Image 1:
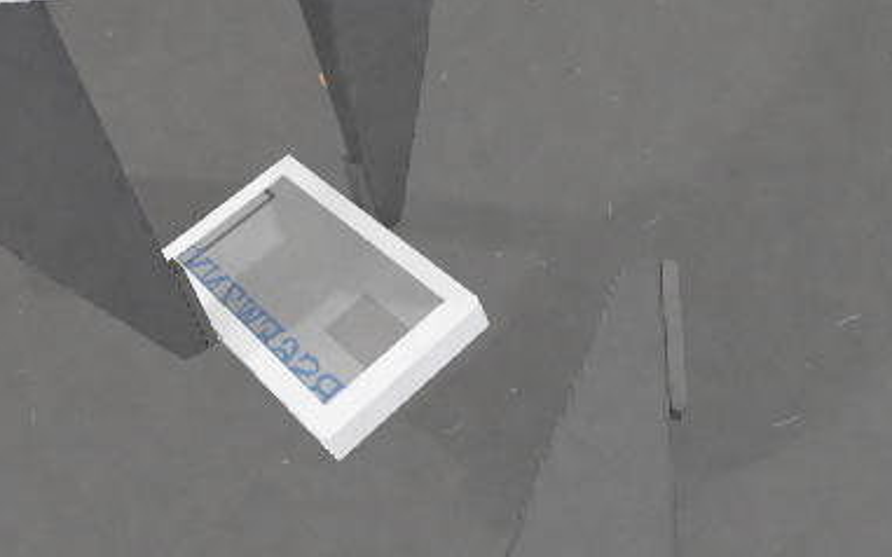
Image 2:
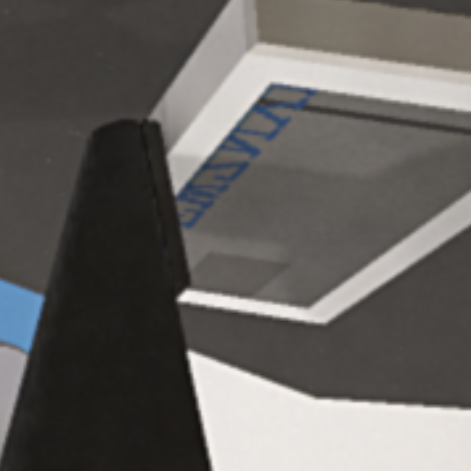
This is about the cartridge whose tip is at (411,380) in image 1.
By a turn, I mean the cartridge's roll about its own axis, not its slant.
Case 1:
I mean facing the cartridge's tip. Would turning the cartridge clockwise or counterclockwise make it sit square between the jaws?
Clockwise

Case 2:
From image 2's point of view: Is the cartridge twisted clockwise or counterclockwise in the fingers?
Clockwise
